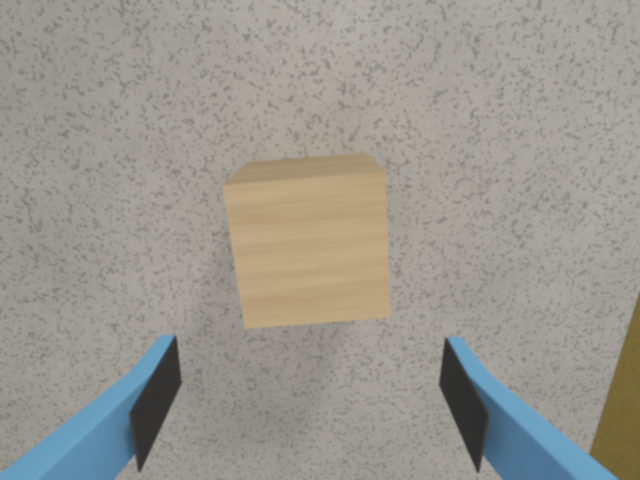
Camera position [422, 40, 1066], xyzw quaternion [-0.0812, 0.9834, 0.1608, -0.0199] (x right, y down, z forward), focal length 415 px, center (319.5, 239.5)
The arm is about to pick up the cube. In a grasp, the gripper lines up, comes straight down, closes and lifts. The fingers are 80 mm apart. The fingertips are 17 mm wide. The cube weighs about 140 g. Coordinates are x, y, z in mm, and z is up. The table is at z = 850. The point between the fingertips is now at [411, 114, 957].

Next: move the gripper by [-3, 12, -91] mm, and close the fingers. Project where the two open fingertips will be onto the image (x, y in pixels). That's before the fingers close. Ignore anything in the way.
[238, 276] and [391, 277]

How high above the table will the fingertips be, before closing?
17 mm

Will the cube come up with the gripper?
Yes.
